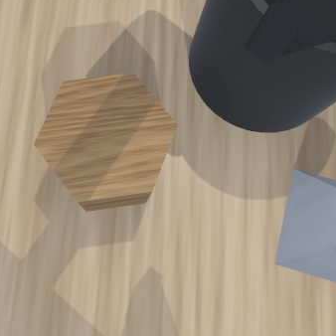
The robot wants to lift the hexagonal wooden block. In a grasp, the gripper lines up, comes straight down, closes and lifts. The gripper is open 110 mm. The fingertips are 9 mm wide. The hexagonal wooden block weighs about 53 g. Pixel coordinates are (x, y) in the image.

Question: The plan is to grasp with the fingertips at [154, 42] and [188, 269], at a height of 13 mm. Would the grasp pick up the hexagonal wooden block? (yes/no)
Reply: no
